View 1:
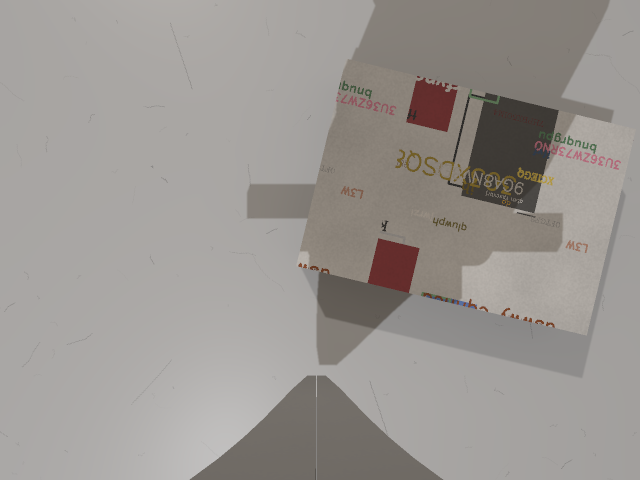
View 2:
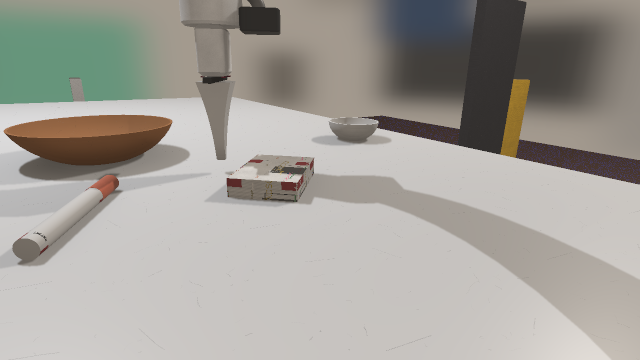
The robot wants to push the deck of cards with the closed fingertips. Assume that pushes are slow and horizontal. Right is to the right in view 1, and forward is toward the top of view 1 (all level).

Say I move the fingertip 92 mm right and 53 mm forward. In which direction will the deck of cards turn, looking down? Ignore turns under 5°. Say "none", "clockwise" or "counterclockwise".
counterclockwise
